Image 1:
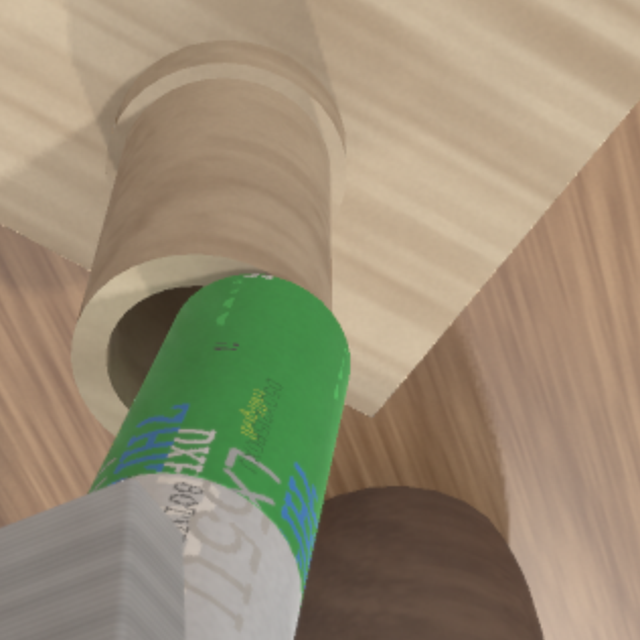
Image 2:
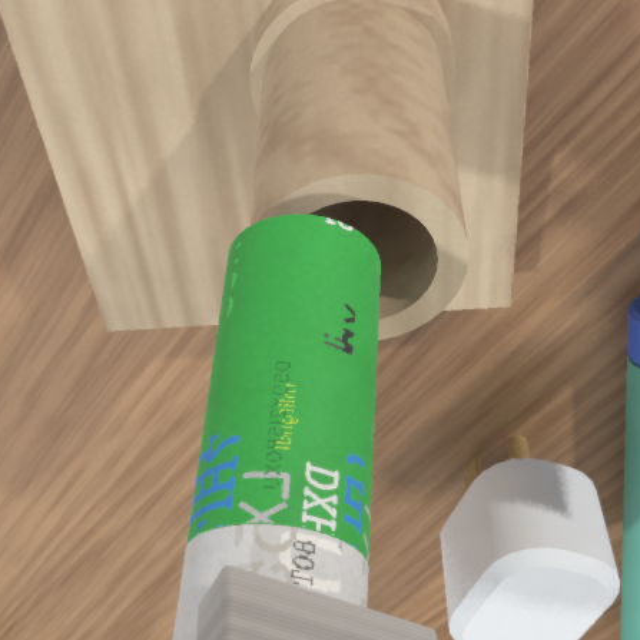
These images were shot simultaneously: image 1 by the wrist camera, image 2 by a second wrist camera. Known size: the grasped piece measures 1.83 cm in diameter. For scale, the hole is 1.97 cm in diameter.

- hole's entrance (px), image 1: [200, 365]
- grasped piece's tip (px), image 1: [258, 356]
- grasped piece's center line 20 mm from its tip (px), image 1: [222, 458]
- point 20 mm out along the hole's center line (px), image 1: [183, 494]
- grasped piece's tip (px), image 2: [303, 263]
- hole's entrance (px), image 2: [357, 265]
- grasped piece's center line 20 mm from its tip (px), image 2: [290, 406]
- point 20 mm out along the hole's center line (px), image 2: [360, 384]
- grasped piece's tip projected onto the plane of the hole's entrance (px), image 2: [304, 246]
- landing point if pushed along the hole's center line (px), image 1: [259, 339]
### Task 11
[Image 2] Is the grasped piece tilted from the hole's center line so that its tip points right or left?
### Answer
right
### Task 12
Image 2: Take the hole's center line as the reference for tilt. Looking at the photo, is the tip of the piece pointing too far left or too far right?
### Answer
It's pointing too far right.
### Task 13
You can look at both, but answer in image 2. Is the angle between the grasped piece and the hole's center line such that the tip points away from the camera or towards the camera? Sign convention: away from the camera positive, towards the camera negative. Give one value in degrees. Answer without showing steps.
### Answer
-11
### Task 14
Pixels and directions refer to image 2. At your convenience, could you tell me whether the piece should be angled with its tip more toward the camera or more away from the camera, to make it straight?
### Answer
Away
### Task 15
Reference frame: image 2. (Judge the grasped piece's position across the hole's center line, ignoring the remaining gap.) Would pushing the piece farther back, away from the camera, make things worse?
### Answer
No
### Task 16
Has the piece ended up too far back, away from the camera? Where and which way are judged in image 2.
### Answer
No
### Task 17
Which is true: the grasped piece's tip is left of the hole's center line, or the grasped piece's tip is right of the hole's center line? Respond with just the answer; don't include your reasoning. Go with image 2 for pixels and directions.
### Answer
left
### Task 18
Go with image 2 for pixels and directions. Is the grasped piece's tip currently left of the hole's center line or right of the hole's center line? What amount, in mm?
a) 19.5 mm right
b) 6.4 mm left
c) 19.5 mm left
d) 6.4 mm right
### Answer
b
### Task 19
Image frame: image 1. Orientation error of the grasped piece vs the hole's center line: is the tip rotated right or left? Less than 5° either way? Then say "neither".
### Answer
right
